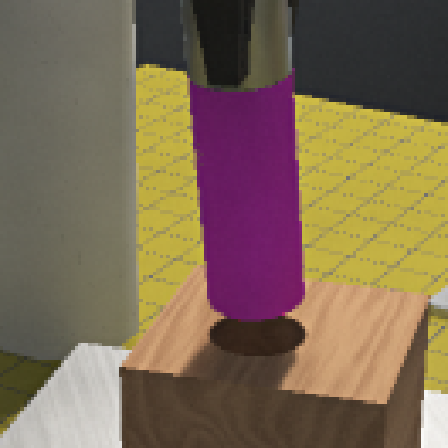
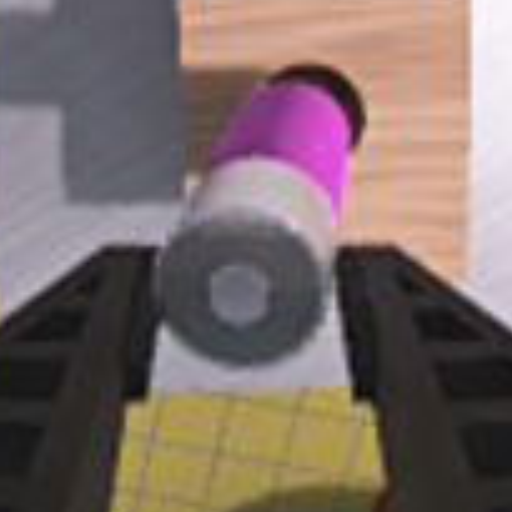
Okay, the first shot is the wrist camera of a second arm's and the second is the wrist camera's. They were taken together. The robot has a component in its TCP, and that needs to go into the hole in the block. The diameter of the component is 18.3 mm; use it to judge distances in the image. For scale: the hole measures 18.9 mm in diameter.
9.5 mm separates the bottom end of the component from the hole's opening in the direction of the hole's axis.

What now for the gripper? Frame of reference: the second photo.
Swing the component's rear end 5.8° right and 3.5° away from the camera, pivoting on its leading end. Move the component 3.2 mm right. Then slide it straight in.
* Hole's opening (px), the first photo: [258, 333]
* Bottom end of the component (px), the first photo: [256, 296]
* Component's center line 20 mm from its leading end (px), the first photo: [249, 202]
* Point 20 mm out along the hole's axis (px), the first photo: [259, 238]
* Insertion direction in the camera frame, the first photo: [-0.04, 0.91, 0.41]
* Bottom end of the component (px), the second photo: [289, 139]
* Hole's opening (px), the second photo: [307, 119]
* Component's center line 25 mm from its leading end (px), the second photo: [275, 184]
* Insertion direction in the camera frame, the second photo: [0.00, -0.17, 0.99]
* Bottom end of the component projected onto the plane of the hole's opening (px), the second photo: [287, 122]
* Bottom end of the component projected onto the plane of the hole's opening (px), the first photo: [256, 341]
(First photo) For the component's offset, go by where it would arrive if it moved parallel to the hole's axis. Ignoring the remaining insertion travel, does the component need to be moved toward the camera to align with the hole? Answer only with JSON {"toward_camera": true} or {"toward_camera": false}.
{"toward_camera": false}
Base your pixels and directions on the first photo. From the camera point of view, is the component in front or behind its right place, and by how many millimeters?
In front, 3.2 mm
